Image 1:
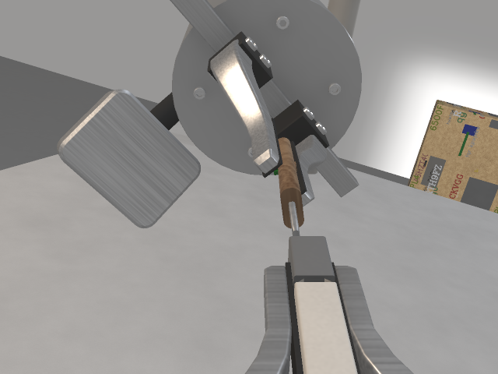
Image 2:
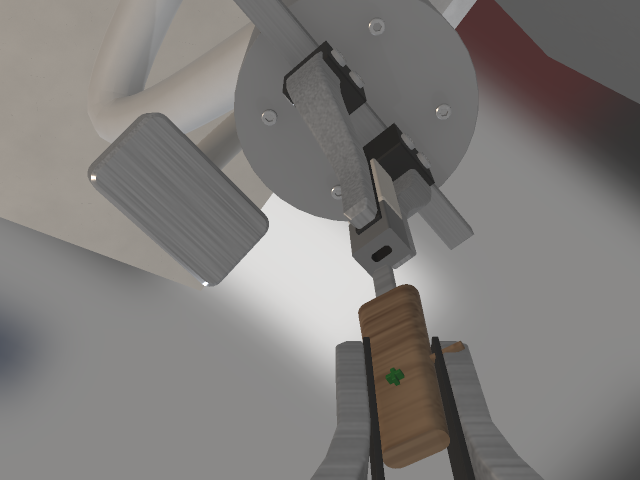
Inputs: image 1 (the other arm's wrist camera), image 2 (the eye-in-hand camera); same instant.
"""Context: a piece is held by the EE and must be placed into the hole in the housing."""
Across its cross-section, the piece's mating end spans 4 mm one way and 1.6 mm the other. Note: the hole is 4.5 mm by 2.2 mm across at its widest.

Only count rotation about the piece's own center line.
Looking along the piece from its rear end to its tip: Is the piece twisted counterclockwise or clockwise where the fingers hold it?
counterclockwise
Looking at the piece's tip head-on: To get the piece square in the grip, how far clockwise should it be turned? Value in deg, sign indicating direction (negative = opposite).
-32
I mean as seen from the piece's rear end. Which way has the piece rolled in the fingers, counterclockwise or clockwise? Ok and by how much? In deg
counterclockwise, 32 deg
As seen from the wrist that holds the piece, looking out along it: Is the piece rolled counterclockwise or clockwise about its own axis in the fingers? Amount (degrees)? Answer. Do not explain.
counterclockwise, 32 deg
